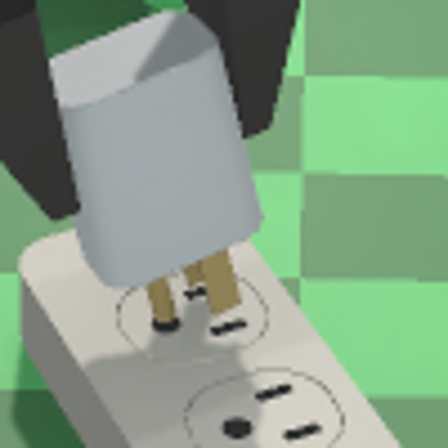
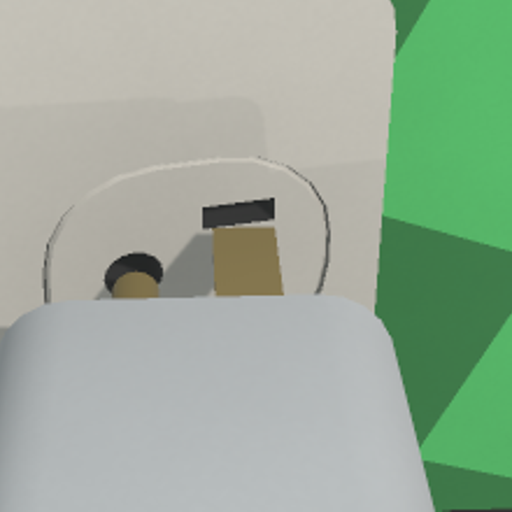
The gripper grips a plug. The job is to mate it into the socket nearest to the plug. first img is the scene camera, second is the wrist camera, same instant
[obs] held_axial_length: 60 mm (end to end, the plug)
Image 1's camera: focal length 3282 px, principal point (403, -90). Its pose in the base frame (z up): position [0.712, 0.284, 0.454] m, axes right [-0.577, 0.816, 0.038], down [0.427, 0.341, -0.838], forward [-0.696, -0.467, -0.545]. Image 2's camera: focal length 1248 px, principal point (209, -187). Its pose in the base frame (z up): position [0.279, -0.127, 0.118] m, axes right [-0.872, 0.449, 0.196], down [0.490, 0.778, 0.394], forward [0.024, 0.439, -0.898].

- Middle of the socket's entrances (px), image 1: (192, 315)
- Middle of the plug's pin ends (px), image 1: (192, 305)
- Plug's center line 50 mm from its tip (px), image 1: (135, 101)
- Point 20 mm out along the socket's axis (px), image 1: (192, 238)
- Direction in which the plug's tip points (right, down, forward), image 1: [0.19, 0.86, 0.48]
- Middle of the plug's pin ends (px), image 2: (193, 287)
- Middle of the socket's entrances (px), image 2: (189, 268)
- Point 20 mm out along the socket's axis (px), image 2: (230, 428)
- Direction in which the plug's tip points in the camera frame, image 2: [-0.02, -0.25, 0.97]
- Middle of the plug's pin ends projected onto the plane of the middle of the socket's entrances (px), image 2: (188, 268)
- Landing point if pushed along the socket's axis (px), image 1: (192, 316)
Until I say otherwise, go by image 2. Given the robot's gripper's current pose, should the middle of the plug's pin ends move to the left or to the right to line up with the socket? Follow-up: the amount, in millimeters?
Right, 0.1 mm
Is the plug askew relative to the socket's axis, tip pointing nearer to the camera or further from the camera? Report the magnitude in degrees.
Further, 11°
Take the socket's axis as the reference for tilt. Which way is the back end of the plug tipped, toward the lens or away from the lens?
Toward the lens
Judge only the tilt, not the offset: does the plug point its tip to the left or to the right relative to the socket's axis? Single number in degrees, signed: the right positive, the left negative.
8
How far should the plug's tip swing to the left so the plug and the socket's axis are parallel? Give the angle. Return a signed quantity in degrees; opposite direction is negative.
8
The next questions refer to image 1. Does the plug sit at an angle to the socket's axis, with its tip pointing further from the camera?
No
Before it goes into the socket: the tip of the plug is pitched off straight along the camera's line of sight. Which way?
Toward the lens
